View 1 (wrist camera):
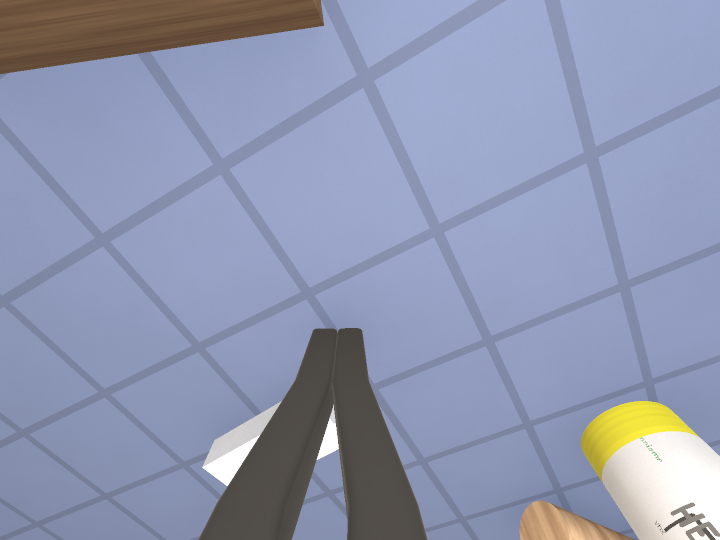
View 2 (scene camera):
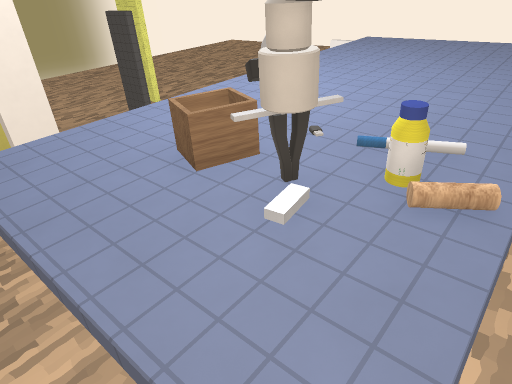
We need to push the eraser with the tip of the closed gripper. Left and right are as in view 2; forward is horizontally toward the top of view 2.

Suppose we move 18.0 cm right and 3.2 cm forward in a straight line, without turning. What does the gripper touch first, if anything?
The bottle
